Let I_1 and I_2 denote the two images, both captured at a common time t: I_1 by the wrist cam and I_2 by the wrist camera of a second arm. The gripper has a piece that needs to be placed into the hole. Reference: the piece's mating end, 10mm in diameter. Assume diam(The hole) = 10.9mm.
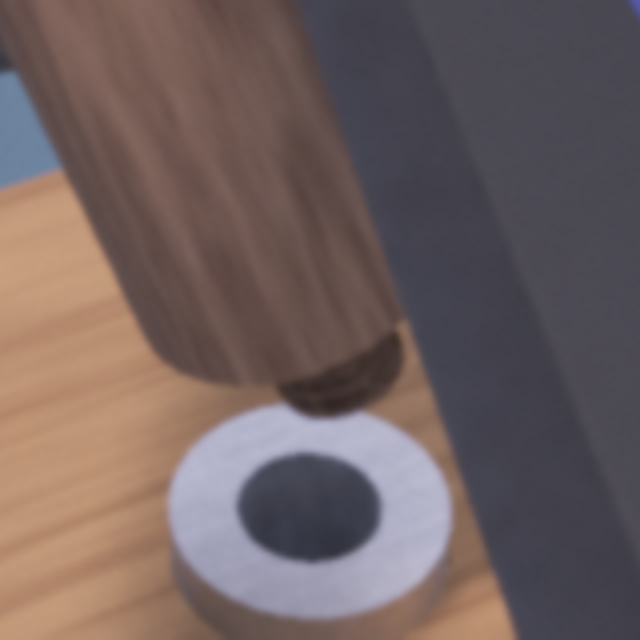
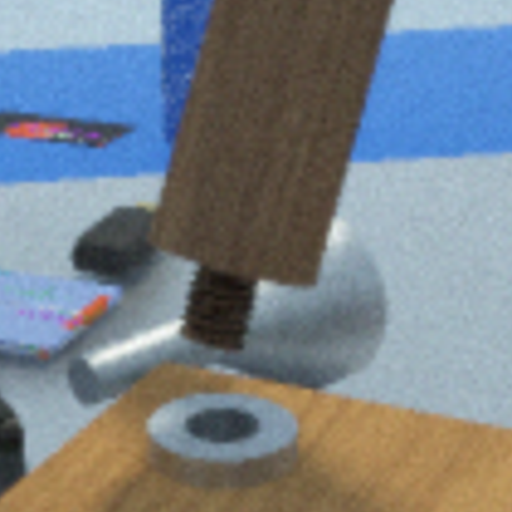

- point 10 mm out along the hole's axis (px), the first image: (310, 407)
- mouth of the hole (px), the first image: (309, 506)
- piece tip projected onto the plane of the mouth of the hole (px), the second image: (209, 429)
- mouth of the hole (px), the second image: (222, 425)
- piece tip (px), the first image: (342, 371)
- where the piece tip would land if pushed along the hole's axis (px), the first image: (340, 506)
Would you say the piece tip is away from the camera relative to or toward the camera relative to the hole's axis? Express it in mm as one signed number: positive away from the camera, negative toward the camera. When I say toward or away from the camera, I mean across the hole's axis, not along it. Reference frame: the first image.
0.2
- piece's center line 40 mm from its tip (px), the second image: (289, 51)
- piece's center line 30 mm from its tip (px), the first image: (201, 60)
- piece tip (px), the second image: (209, 340)
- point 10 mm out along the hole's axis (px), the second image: (222, 359)
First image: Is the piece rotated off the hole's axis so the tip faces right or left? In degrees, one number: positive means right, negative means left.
19
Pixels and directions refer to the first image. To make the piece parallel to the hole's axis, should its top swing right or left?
right
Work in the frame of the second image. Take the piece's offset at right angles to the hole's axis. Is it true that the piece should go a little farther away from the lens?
Yes
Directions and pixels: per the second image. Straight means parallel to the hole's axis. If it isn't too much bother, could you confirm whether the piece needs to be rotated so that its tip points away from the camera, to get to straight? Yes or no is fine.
Yes
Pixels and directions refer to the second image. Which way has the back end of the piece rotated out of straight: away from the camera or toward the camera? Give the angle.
Away from the camera, 12°
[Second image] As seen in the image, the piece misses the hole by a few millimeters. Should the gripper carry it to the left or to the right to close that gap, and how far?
To the right, 1.8 mm
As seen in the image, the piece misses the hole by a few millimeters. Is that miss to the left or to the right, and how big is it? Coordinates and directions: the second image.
To the left, 1.8 mm
